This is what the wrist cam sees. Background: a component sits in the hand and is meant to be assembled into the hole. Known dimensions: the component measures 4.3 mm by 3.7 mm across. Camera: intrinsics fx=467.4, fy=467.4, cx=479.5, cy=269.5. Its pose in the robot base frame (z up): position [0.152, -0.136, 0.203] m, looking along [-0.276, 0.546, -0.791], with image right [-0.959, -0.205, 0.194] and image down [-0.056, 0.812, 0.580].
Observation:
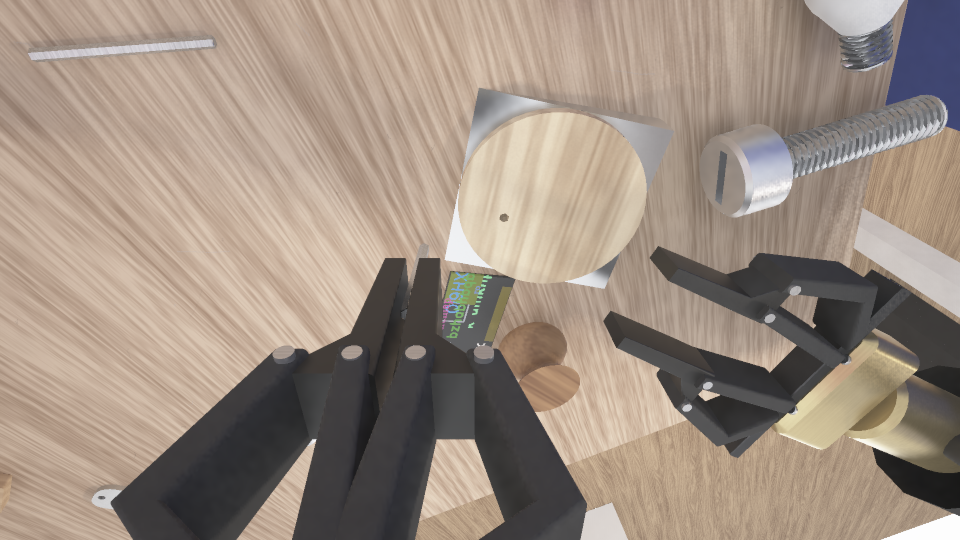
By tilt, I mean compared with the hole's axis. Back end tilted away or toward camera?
toward

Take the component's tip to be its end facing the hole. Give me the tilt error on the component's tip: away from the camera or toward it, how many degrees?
Away from the camera, 11.0°

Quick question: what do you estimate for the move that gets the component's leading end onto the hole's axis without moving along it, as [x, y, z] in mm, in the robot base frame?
[-31.6, -4.7, 6.8]

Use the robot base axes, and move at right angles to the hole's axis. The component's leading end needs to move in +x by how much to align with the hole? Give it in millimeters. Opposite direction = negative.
-31.6

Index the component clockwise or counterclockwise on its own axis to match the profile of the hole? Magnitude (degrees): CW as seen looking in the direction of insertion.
Unclear from this view: probably between 18.0° clockwise and 10.0° counterclockwise. A closer look or another angle would help.

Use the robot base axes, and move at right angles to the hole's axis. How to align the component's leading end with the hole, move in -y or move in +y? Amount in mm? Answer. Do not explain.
-y, 4.7 mm

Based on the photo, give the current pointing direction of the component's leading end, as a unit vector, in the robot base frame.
[-0.21, 0.19, -0.96]

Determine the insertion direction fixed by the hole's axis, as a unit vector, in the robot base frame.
[-0.21, 0.00, -0.98]

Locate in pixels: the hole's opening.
(504, 217)

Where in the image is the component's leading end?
(424, 247)

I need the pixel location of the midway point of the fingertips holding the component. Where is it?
(414, 286)

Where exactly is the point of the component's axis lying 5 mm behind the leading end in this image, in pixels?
(423, 252)

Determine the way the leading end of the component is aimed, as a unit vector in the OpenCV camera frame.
[-0.02, -0.39, 0.92]

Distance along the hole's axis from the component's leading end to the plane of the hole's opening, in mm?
29.9 mm

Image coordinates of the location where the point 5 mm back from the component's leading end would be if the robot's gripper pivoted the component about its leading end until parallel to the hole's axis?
(422, 254)

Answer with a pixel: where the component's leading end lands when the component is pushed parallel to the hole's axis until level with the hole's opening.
(431, 213)
